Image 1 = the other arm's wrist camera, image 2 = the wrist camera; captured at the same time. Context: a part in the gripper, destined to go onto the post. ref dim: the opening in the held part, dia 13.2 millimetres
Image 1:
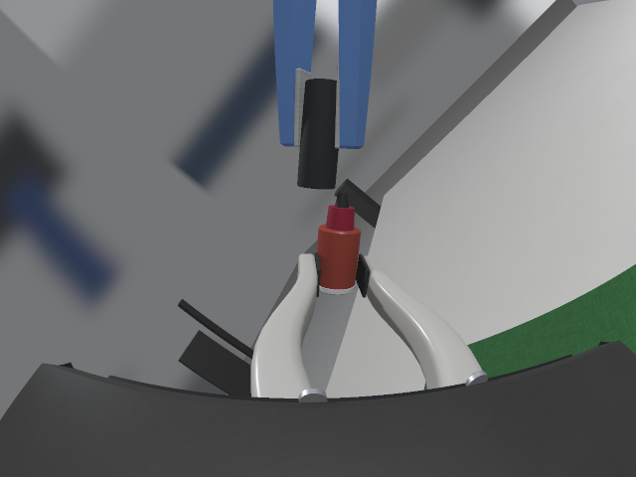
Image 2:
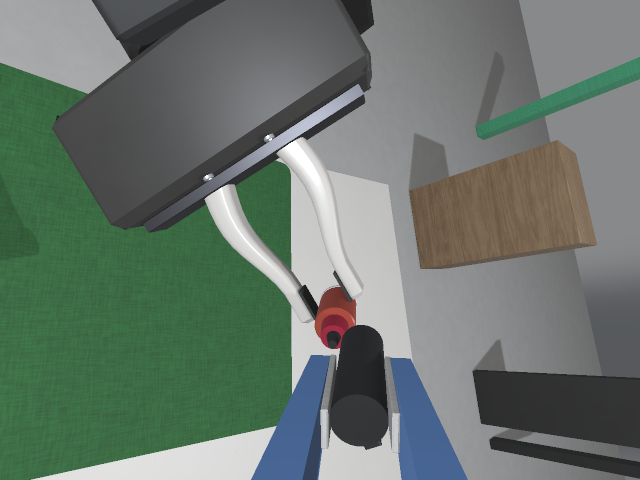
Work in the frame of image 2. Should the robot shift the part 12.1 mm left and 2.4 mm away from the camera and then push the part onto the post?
Not yet. Tilt the part's back end 2 degrees away from the camera, pivoting on its leading end. Then make that move, and guide it straight on.
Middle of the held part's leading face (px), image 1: (316, 186)
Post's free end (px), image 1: (342, 192)
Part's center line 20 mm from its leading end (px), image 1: (319, 142)
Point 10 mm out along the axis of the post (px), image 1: (344, 169)
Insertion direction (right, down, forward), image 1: [-0.07, 0.97, 0.23]
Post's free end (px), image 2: (332, 344)
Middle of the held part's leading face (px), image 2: (362, 343)
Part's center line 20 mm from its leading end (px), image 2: (360, 370)
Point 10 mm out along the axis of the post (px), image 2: (330, 358)
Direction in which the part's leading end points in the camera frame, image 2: [0.13, -0.21, 0.97]
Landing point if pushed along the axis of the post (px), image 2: (362, 342)
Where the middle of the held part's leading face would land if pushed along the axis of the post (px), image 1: (315, 189)
